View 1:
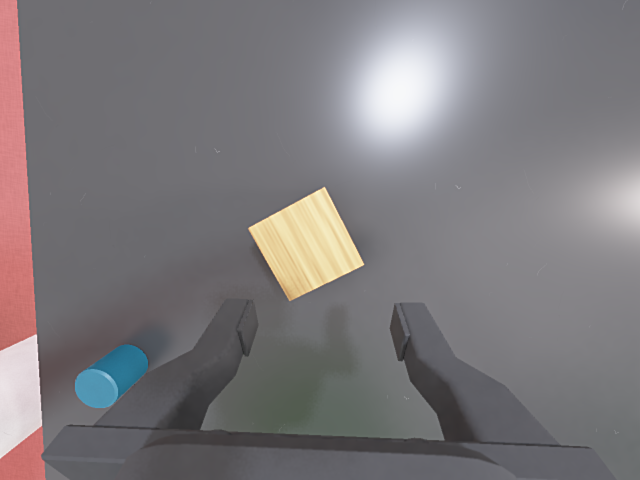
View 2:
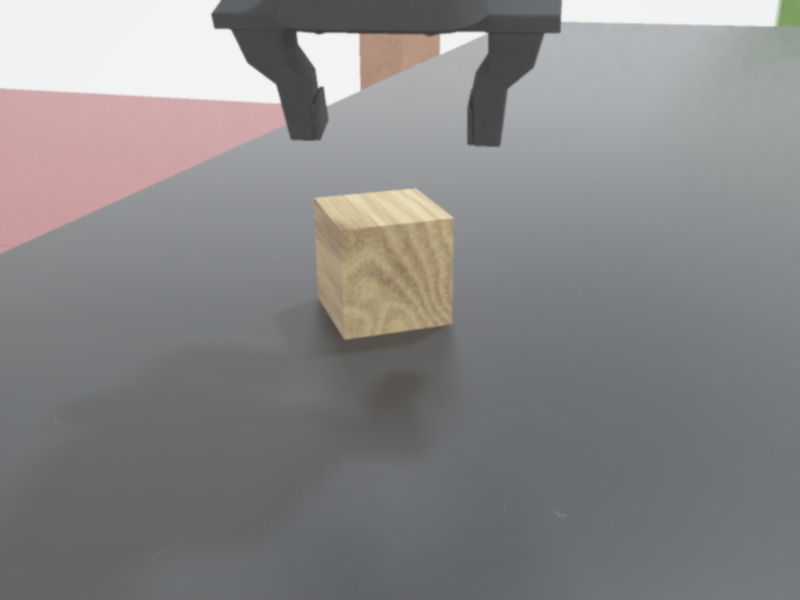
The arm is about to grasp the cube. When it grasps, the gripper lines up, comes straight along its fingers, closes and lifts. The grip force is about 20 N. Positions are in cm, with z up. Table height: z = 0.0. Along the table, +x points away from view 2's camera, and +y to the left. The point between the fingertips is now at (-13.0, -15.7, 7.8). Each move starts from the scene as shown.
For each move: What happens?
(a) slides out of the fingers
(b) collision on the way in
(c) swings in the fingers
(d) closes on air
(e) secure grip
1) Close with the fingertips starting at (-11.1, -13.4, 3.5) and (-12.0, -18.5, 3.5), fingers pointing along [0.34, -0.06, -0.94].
b
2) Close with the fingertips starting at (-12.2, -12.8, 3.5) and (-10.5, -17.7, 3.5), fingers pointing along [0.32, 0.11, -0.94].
e
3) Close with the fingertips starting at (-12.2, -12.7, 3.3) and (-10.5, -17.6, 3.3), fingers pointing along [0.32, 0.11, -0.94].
e
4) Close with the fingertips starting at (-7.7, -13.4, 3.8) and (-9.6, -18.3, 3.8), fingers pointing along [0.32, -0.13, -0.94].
a
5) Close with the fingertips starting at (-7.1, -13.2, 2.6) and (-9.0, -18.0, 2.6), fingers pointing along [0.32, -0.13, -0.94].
a
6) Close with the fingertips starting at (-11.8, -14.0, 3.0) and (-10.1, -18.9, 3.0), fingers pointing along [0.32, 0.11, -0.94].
b
